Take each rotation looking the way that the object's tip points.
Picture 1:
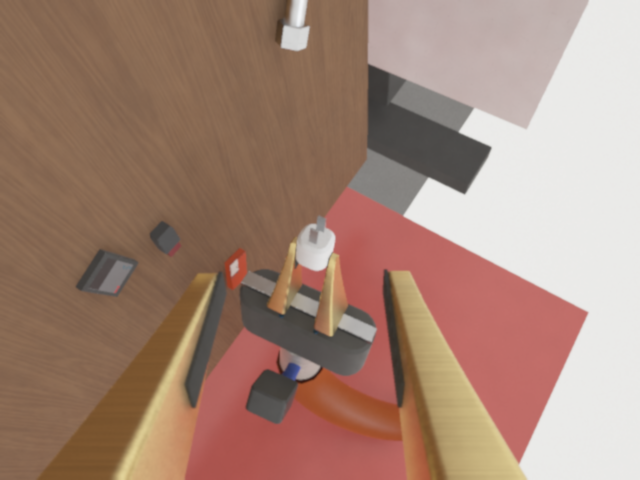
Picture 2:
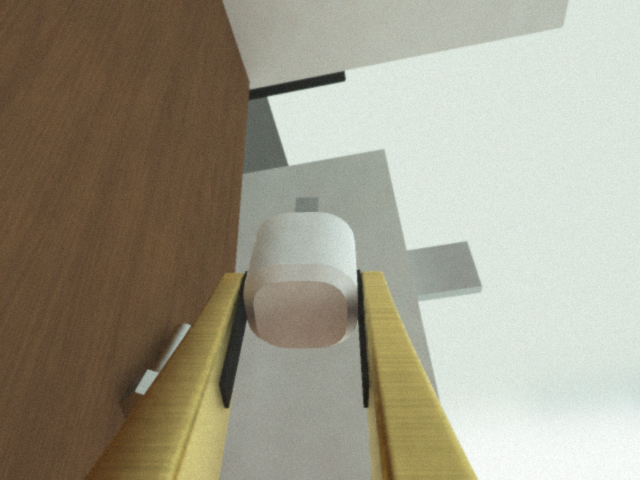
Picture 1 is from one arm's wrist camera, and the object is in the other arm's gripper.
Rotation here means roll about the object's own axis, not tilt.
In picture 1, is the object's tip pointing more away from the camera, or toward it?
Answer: Toward
